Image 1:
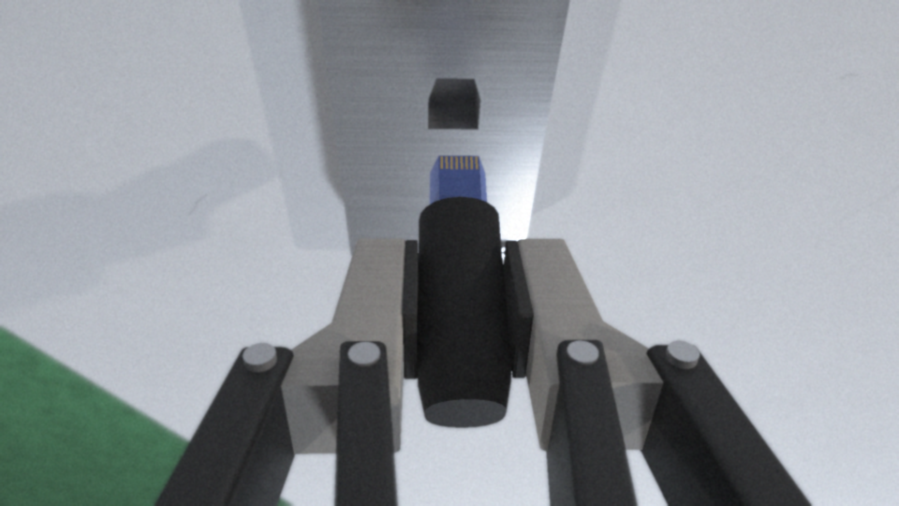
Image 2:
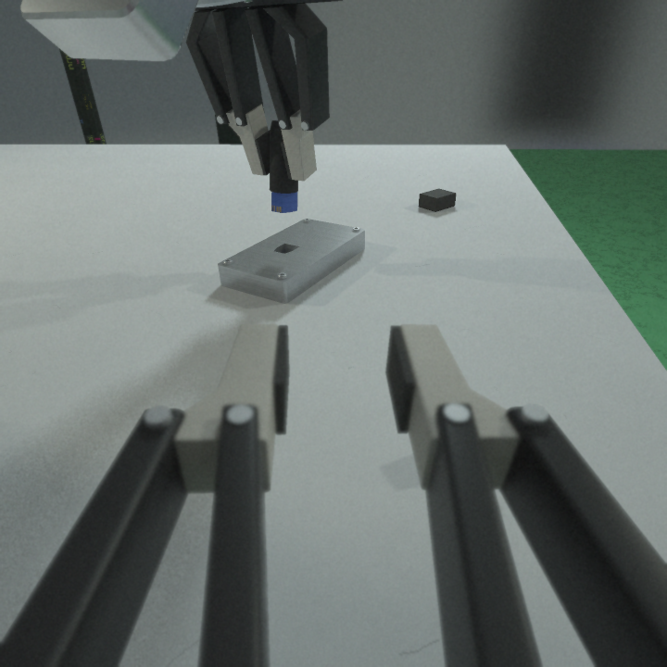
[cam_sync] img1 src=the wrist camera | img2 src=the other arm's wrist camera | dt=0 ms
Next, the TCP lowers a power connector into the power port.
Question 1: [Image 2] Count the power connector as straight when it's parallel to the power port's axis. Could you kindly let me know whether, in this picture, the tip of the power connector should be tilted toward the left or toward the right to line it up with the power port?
The tip should be tilted toward the right.

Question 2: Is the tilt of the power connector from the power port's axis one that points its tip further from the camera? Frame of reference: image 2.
no

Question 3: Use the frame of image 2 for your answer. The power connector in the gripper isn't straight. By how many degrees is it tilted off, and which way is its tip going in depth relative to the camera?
7.1°, tip toward the camera

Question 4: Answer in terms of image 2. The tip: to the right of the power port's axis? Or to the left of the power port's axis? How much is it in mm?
0.6 mm right

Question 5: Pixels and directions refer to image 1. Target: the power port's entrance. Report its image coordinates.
(454, 104)

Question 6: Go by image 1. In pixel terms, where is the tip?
(457, 176)

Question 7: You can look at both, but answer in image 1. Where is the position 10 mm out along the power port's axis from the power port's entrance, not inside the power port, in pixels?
(455, 129)

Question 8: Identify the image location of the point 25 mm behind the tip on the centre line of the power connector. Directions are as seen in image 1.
(460, 272)

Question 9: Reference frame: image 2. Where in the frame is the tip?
(283, 211)

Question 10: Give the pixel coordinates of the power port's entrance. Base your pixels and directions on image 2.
(285, 248)

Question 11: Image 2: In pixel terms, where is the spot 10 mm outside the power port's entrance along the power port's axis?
(284, 234)

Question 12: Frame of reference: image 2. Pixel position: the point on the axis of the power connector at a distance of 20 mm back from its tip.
(284, 179)

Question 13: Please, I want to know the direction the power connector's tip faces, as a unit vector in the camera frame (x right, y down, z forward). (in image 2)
[-0.06, 0.91, 0.41]

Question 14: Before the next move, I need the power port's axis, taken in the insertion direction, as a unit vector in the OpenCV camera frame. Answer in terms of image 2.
[0.03, 0.85, 0.53]

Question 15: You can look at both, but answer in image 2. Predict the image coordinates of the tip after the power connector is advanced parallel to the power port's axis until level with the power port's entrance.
(286, 248)

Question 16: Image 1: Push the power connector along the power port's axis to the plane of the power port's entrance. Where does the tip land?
(453, 107)
